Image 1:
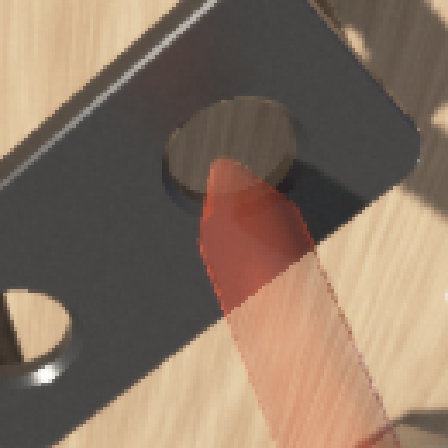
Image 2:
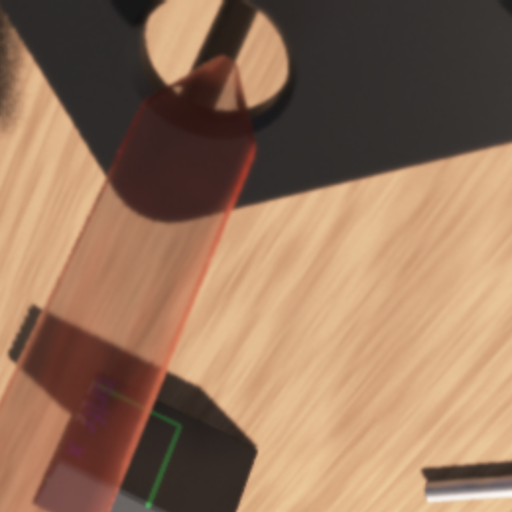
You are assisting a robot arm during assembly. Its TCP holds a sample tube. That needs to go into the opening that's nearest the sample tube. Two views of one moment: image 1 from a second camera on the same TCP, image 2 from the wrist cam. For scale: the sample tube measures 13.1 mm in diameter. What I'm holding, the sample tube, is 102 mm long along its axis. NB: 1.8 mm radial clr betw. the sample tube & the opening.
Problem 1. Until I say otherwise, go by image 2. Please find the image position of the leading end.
[224, 69]

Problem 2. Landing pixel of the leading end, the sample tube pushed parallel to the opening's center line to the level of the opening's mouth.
[224, 68]

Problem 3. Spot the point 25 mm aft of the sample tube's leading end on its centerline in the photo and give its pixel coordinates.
[156, 222]

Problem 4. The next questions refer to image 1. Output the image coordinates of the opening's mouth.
[236, 161]

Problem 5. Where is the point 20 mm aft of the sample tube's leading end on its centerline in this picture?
[271, 283]

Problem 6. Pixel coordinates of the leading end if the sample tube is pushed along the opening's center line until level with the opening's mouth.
[223, 166]

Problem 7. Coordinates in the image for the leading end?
[223, 167]

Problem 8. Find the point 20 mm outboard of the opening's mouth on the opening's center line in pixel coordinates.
[284, 277]

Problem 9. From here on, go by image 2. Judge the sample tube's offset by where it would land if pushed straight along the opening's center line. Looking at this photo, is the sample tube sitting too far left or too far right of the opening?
It's sitting too far right.

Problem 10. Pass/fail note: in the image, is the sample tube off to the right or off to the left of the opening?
Off to the right

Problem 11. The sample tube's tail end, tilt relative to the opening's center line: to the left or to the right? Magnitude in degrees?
0°

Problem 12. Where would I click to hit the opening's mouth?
[209, 66]

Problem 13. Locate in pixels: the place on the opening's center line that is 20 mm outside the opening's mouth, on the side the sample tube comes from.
[154, 186]

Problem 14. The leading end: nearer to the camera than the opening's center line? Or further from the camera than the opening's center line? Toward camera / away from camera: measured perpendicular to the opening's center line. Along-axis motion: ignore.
Nearer

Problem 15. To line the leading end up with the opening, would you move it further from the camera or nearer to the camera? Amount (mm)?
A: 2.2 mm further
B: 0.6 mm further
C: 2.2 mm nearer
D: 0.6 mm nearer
B
